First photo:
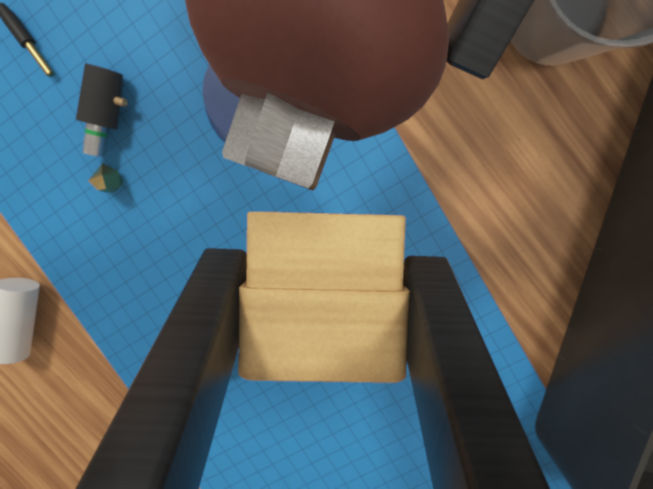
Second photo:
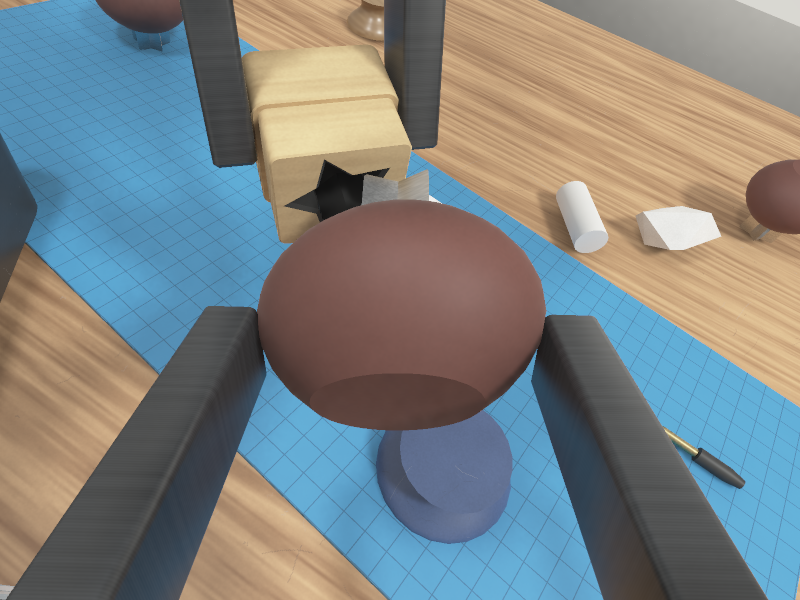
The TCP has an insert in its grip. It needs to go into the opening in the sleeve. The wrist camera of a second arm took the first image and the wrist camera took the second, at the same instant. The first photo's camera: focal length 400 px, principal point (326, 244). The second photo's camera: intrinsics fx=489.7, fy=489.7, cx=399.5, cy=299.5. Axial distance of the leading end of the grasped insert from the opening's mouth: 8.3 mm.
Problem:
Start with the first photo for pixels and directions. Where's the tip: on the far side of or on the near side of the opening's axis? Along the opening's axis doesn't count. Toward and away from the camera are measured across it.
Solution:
near side

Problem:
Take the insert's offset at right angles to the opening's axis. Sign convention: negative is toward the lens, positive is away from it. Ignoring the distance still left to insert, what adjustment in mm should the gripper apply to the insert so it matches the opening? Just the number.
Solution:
5.1

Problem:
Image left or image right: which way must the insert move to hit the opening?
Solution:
Image right

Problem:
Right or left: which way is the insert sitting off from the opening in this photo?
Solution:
left

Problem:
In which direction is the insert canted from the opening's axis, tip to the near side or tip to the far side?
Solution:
far side

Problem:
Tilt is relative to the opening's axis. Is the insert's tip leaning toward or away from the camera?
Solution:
It's leaning away from the camera.

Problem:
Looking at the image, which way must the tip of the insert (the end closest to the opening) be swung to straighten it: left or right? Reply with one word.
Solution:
right

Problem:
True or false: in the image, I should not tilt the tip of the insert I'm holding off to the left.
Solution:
True
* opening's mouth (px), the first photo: (325, 213)
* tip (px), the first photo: (271, 175)
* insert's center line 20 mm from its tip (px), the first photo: (301, 88)
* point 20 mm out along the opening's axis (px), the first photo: (327, 129)
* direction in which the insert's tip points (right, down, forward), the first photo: [-0.34, 0.93, 0.10]
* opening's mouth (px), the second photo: (341, 197)
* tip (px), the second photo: (401, 201)
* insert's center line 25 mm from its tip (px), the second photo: (399, 289)
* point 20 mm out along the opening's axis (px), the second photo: (362, 263)
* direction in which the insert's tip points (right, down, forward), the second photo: [0.02, -0.85, 0.53]
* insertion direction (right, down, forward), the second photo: [-0.29, -0.85, 0.44]
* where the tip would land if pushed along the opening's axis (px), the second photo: (392, 175)
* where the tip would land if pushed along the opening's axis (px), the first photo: (271, 212)

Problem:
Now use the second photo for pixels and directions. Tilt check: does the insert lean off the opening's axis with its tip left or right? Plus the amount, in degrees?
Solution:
right, 17 degrees
